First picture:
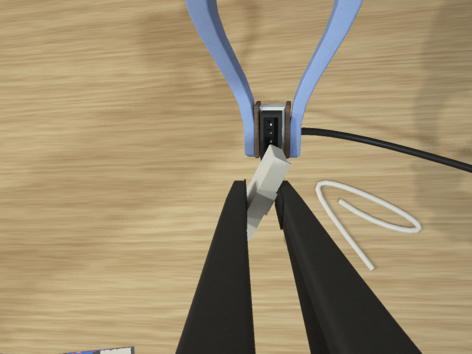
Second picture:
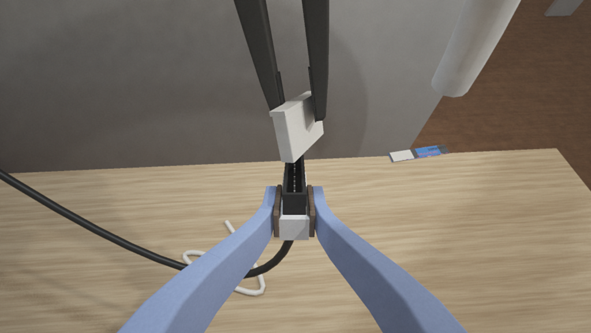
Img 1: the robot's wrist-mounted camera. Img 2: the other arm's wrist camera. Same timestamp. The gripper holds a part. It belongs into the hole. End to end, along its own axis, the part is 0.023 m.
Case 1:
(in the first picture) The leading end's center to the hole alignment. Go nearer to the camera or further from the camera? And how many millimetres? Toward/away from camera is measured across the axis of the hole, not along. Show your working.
The first picture: leading end at [258, 180], hole at [270, 155]
The second picture: leading end at [304, 146], hole at [294, 171]
Let g be the gap along the axis, d the offset away from the first picture's camera, and s the offset to the right in the first picture
s ≈ -2.3 mm
In the first picture it looks 12.9 mm out along the axis: 0.3 g + 0.95 d + 0.02 s = 12.9
In the second picture it looks 12.5 mm out along the axis: 0.89 g + 0.45 d + 0.12 s = 12.5
Solving: g = 8.9 mm, d = 10.8 mm
Answer: nearer, 10.8 mm

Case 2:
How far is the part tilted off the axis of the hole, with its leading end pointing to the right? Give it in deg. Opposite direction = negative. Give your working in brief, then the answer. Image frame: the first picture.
Leading end at [258, 180]
20 mm back along its center line: [261, 197]
If it were straight, that would be at [253, 197]
The difference has a component of 7.6 px to the right
At about 2.38 px/mm, that's 7.6 / 2.38 = 3.2 mm
Its tail end leans asin(3.2 / 20) = 9° that way, so its leading end points to the left
Answer: -9

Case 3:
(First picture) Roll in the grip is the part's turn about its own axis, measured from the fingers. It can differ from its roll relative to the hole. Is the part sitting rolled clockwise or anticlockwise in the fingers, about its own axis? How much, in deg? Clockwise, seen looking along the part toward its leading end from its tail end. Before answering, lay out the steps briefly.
Across its leading end, its midline runs from [252, 177] to [265, 183]
Square in the fingers, that would run from [251, 180] to [265, 180]
So it's rolled about 25° clockwise
Answer: clockwise, 25 deg

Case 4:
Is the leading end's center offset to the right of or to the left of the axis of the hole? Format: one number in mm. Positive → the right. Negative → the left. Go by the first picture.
-2.3

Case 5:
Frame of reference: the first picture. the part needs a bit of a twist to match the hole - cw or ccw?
ccw

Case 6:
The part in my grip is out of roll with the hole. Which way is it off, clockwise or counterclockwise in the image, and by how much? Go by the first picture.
Clockwise, by 27°.

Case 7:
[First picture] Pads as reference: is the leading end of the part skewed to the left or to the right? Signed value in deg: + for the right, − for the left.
0
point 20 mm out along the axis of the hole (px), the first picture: [267, 168]
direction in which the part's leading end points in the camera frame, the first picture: [0.00, -0.35, 0.94]
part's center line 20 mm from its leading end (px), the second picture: [298, 106]
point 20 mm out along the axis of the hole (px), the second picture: [294, 131]
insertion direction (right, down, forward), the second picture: [-0.02, 0.89, 0.45]
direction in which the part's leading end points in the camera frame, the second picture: [0.15, 0.88, 0.44]
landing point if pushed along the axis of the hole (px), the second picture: [304, 162]
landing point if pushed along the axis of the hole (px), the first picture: [260, 174]

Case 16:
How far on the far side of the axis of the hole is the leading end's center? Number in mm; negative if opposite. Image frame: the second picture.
10.0

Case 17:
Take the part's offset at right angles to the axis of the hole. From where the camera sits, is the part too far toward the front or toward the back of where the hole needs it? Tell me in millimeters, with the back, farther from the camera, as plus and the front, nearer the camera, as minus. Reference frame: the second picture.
+10.0 mm

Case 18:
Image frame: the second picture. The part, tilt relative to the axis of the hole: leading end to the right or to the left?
right
